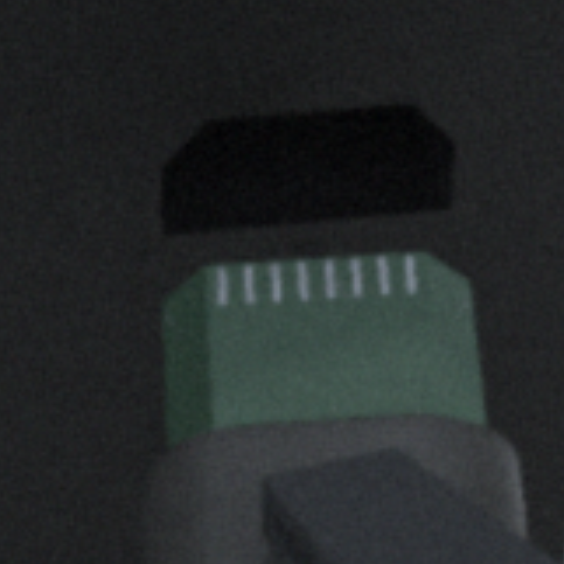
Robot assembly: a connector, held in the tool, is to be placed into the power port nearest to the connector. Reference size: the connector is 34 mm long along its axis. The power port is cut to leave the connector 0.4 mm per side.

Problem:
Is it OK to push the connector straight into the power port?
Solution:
No. Swing the connector's rear end 13 degrees right and 15 degrees toward the camera, pivoting on its leading end. Turn it 5 degrees clockwise, as seen from its rear end. Shift the connector 3.0 mm right. Then slide it straight in.
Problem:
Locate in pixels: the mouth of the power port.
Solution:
(309, 167)
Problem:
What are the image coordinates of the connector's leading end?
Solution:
(316, 296)
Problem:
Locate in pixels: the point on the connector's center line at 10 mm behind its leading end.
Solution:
(324, 403)
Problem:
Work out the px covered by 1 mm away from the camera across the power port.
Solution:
10.6
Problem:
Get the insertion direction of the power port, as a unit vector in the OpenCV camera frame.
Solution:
[-0.19, -0.62, 0.76]
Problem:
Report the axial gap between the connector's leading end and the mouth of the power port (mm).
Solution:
16.4 mm
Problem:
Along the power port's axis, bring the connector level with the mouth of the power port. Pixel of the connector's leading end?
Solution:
(275, 184)
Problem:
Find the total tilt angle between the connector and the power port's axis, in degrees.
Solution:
20 degrees
